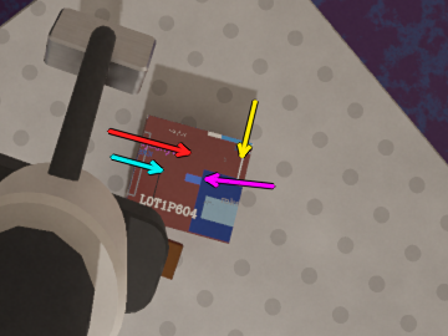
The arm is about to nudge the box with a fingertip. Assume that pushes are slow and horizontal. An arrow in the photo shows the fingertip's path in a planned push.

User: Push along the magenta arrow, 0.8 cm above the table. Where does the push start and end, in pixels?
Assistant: From (272, 186) to (207, 179)

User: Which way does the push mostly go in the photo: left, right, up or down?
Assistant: left

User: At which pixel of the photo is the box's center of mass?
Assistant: (186, 177)

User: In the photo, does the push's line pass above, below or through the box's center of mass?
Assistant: Through it

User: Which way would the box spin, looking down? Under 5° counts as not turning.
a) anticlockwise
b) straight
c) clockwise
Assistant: b
